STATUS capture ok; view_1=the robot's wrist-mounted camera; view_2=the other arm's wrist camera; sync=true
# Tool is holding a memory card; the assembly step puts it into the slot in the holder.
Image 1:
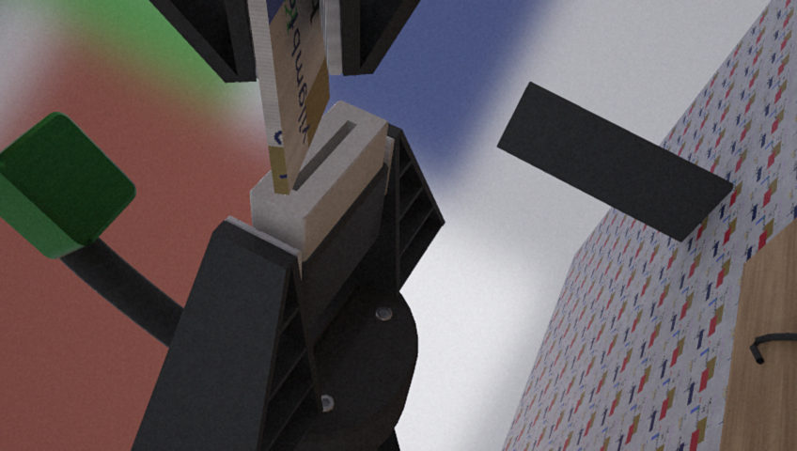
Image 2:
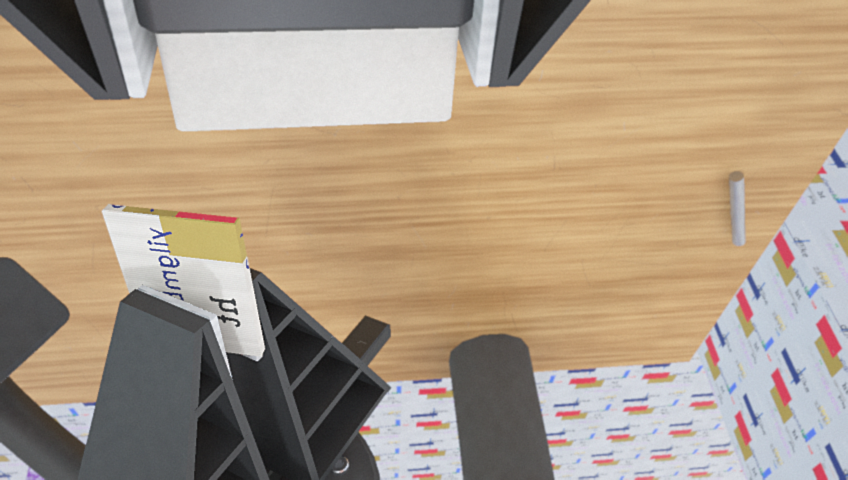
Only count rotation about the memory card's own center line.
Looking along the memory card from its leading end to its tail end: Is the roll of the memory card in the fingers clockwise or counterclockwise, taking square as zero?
Counterclockwise
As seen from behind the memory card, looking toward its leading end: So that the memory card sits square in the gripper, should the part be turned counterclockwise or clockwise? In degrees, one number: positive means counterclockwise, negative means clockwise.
+18
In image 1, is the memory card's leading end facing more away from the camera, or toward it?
Away
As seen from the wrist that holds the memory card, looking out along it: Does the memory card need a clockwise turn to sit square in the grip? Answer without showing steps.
No
